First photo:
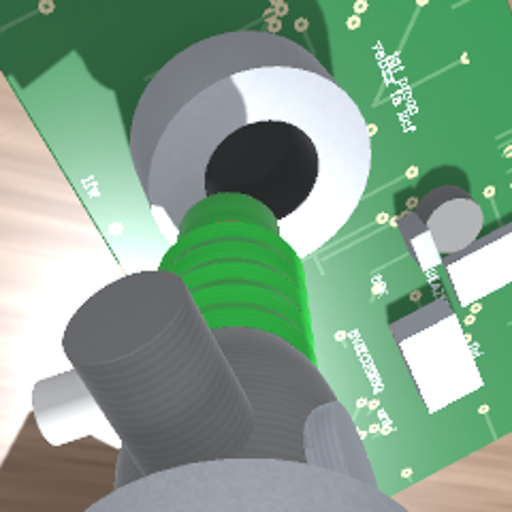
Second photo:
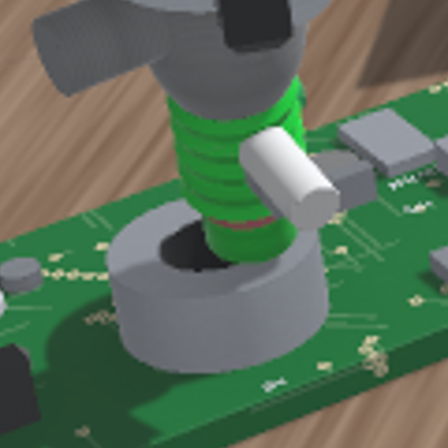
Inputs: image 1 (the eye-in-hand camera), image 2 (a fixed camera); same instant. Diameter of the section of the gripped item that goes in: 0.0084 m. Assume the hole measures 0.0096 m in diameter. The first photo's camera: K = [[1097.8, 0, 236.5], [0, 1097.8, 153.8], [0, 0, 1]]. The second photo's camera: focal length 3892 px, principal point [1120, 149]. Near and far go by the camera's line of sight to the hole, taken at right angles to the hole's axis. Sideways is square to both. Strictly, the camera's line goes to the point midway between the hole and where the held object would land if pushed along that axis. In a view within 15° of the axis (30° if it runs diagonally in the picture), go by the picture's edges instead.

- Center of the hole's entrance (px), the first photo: [262, 174]
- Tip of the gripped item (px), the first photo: [228, 234]
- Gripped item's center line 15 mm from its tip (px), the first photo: [233, 352]
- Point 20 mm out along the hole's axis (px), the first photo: [347, 311]
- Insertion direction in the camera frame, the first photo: [-0.27, -0.45, 0.85]
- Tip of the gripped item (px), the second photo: [252, 233]
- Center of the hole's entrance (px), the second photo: [212, 243]
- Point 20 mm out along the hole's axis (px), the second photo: [178, 53]
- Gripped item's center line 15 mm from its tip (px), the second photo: [235, 112]
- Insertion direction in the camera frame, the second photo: [0.04, 0.87, 0.50]
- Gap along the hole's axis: 2.4 mm
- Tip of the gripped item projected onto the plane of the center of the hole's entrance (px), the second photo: [256, 255]
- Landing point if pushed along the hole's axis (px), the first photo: [221, 219]
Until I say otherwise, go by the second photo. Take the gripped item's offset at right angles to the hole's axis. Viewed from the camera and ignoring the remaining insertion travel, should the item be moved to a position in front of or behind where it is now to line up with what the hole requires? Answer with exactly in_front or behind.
behind
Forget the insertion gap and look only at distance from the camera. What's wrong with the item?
Too close to the camera.
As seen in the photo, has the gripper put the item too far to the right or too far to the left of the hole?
It has put it too far to the right.
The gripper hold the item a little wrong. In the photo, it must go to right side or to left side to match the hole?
Left side
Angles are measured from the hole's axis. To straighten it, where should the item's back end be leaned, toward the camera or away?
It should be leaned away from the camera.
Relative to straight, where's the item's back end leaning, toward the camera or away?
It's leaning toward the camera.
